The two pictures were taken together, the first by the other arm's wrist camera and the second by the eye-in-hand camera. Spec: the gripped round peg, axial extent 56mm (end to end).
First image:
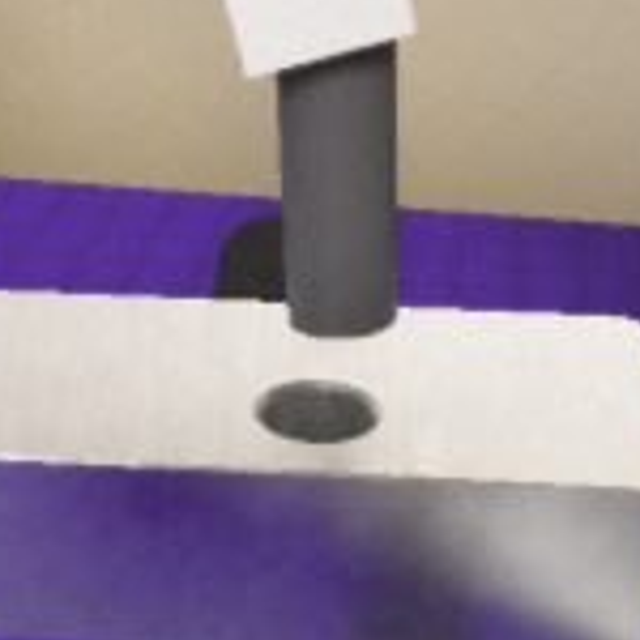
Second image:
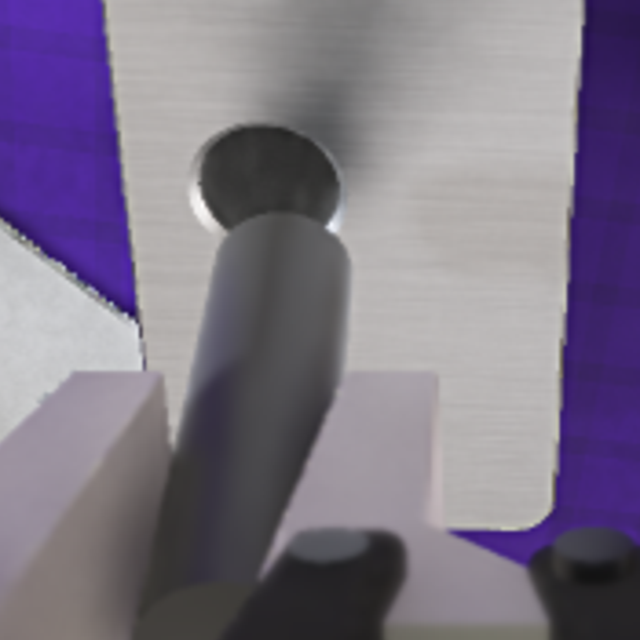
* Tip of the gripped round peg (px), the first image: [342, 317]
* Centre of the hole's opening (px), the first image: [318, 410]
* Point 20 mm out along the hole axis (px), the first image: [325, 258]
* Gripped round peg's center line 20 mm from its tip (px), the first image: [337, 152]
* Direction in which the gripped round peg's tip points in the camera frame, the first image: [0.07, 0.86, 0.50]
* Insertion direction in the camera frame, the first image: [0.00, 0.83, 0.56]
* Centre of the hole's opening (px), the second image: [268, 191]
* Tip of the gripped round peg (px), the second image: [283, 274]
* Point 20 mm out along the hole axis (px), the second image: [239, 303]
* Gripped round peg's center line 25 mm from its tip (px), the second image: [262, 416]
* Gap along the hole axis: 11 mm
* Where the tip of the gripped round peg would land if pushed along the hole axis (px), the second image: [297, 213]
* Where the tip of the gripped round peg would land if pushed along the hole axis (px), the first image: [337, 400]
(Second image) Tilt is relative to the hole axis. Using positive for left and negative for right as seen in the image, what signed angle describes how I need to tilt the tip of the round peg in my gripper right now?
-2°
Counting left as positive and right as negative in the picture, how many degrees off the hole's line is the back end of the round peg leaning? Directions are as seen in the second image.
-2°
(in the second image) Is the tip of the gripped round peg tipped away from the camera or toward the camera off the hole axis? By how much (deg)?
Away, 5°
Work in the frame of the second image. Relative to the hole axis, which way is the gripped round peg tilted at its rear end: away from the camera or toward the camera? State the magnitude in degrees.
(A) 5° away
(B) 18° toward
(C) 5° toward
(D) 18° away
C
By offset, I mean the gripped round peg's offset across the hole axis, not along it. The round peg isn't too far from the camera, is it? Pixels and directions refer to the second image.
Yes, it is.
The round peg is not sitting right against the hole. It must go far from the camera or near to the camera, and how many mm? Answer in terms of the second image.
Near to the camera, by 2 mm.
